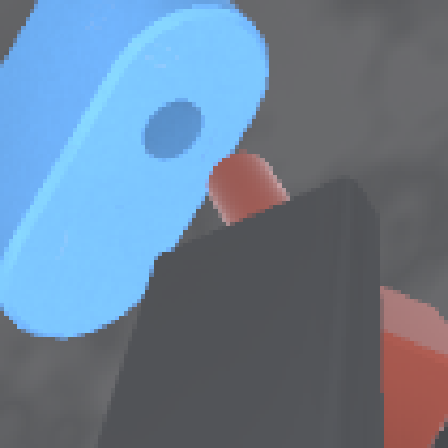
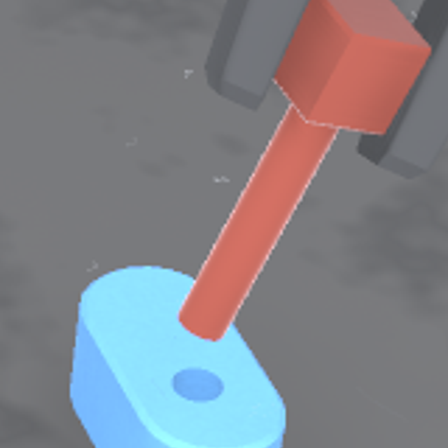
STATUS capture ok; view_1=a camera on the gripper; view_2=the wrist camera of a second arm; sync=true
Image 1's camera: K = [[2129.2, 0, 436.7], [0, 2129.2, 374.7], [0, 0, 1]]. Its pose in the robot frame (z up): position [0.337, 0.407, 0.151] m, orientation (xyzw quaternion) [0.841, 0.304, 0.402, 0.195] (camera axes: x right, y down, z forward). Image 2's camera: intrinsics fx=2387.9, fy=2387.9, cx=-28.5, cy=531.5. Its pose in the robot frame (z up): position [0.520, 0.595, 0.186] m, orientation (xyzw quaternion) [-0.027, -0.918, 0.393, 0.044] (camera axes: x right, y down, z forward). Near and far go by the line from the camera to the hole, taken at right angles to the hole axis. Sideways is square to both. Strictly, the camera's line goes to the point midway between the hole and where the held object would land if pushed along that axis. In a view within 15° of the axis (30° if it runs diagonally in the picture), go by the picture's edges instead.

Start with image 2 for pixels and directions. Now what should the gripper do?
Tilt the grasped pin's back end 17.3 deg left and 8.7 deg toward the camera, pivoting on its tip. Shift the grasped pin 1 mm right and 1 mm away from the camera. Then guide it straight in.
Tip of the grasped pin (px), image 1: (240, 182)
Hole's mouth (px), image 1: (172, 130)
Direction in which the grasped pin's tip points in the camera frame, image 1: [-0.32, -0.47, 0.82]
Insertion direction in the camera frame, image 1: [-0.56, -0.57, 0.60]
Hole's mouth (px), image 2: (197, 384)
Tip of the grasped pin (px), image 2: (200, 324)
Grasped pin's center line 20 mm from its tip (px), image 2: (282, 176)
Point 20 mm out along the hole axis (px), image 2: (220, 242)
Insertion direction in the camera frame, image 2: [-0.06, 0.72, 0.69]
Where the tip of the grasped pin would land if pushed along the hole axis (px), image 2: (190, 390)
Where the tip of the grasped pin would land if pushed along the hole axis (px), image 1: (186, 127)
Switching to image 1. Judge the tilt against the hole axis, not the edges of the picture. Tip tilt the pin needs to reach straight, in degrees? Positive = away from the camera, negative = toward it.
-18.5°
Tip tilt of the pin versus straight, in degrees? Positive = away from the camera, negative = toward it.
+18.5°
